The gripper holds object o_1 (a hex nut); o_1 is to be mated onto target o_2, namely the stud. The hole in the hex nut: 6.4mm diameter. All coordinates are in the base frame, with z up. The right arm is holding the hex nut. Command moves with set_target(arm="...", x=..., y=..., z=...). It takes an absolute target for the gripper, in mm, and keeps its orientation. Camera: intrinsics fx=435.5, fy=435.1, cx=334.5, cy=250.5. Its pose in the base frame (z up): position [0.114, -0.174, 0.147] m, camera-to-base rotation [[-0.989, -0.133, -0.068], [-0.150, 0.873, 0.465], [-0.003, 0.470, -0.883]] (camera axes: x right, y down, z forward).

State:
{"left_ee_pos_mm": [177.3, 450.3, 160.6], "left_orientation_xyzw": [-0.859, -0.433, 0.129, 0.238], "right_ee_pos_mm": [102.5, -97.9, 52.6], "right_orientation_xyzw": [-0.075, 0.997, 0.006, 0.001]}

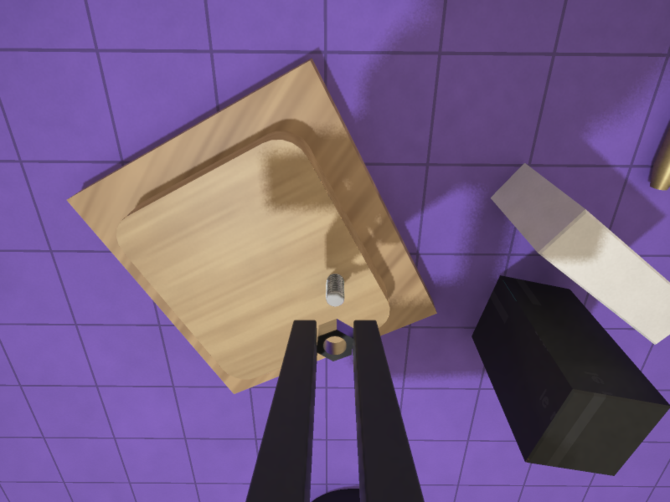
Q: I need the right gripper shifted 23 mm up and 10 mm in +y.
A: set_target(arm="right", x=102.5, y=-87.9, z=75.6)

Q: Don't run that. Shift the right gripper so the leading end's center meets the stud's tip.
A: set_target(arm="right", x=102.5, y=-97.9, z=35.5)
